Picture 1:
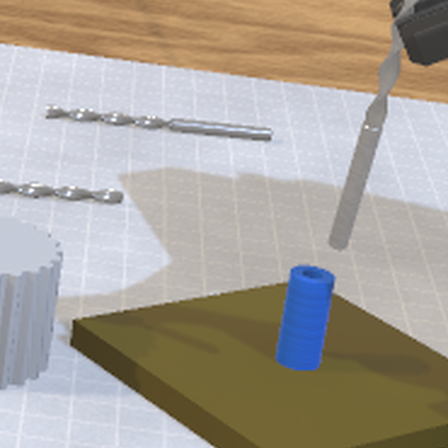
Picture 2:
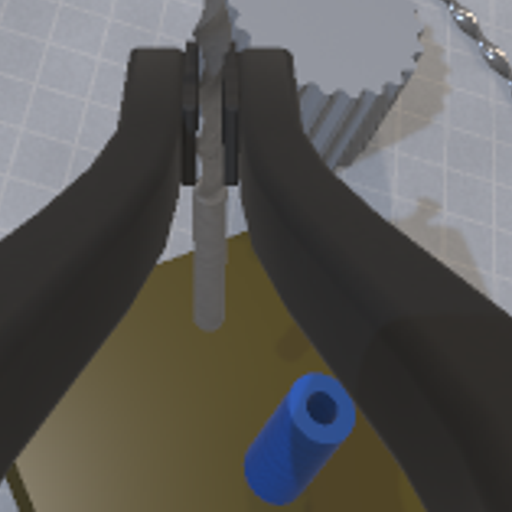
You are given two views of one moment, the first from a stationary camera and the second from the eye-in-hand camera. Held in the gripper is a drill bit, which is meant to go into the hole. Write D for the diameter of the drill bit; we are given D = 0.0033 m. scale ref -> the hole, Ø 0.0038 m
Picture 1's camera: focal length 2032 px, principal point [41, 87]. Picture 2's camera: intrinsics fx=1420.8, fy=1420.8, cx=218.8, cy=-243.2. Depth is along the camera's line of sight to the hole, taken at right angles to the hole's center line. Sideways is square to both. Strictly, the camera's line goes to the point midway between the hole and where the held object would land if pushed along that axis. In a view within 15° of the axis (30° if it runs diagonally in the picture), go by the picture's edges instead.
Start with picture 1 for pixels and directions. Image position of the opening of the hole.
[312, 274]

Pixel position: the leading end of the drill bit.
[337, 245]

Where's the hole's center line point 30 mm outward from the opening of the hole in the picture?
[341, 113]

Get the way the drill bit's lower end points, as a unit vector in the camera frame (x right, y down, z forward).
[-0.15, 0.82, 0.55]

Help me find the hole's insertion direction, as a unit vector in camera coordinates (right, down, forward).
[-0.12, 0.95, 0.30]

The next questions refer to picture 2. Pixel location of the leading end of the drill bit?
[208, 317]

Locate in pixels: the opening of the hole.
[322, 408]

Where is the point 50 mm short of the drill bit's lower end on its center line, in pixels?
[212, 20]

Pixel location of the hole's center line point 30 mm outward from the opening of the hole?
[422, 275]

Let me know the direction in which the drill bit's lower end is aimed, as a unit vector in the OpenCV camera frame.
[-0.01, 0.76, 0.65]

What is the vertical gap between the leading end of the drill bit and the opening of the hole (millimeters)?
13 mm

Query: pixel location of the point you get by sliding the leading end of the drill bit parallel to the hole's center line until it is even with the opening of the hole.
[177, 371]

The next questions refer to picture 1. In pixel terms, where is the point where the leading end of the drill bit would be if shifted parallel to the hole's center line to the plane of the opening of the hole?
[324, 313]

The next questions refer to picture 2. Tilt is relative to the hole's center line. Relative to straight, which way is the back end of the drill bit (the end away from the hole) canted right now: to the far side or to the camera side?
Camera side

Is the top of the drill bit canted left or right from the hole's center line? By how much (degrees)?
Left, 13°

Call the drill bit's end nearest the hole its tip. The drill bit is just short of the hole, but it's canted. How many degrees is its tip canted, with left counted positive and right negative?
-13°
